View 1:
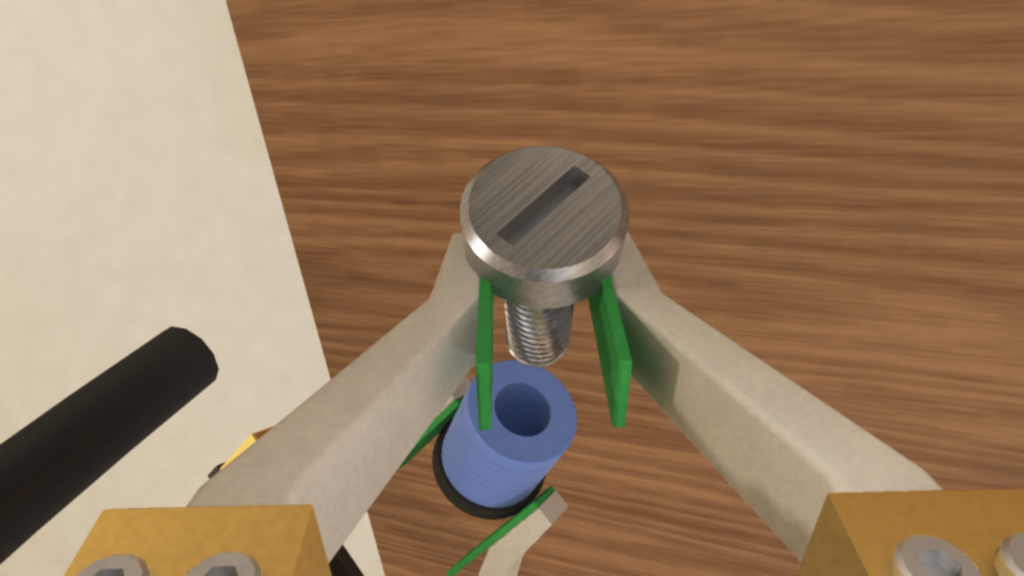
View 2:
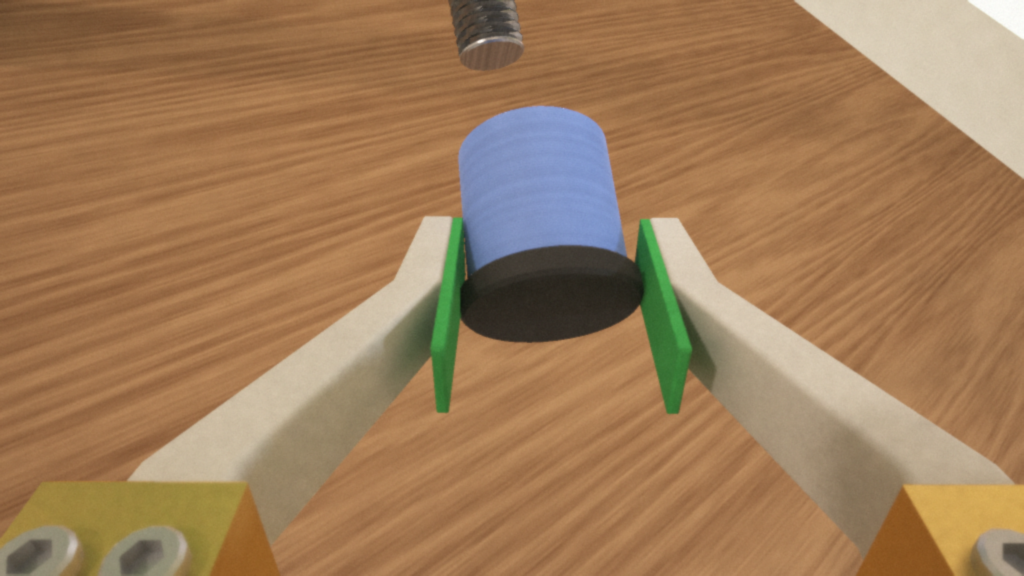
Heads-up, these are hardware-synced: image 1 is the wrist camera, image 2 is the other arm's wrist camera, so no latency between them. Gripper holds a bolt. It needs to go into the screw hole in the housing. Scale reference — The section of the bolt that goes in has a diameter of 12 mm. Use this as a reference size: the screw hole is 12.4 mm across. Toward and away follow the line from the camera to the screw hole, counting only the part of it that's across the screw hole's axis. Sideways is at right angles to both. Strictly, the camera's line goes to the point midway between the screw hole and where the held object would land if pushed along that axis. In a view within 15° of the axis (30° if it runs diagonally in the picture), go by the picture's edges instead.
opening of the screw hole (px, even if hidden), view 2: [532, 153]
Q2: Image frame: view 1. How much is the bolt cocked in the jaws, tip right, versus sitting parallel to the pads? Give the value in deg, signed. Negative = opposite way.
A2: 0
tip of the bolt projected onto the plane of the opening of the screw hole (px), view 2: [503, 154]
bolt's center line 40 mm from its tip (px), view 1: [544, 209]
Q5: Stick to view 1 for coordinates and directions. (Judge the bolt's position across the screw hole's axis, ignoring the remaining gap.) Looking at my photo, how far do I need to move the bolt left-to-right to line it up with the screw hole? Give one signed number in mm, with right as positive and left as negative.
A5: +5 mm
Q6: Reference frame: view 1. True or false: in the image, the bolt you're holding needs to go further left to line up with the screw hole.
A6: False
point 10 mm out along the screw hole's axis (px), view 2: [525, 105]
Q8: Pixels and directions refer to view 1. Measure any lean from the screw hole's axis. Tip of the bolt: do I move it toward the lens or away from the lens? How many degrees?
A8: Toward the lens, 16°
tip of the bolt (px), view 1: [537, 339]
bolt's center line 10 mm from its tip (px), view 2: [482, 3]
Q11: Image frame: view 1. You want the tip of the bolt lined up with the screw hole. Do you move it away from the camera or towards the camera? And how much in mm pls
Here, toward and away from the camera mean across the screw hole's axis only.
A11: towards, 1 mm
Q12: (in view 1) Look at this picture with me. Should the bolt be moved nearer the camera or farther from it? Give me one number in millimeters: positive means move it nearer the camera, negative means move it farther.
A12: +1 mm
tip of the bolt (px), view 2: [492, 56]
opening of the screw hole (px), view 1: [523, 409]
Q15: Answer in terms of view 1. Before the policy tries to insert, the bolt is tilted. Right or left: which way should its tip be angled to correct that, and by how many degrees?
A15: Left, 11 degrees
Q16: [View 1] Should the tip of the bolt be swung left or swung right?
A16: It should be swung left.
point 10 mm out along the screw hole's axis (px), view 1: [538, 385]
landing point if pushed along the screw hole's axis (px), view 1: [506, 393]
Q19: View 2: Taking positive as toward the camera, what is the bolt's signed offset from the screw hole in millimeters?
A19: +1 mm
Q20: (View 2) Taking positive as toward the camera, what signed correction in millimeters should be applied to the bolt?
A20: -1 mm
